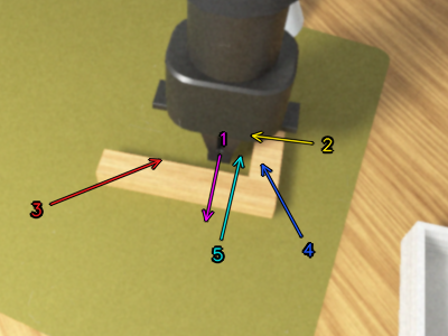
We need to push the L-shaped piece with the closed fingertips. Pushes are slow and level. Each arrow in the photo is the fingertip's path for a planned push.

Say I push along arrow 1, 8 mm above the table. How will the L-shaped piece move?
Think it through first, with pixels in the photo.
The push goes from (219, 155) to (206, 220).
In the photo, it goes mostly down.
The center of mass is at (218, 166).
The push's line passes through the center of mass.
Pushing down, through the center of mass, slides it with almost no turn.
Answer: It slides along with almost no turn.
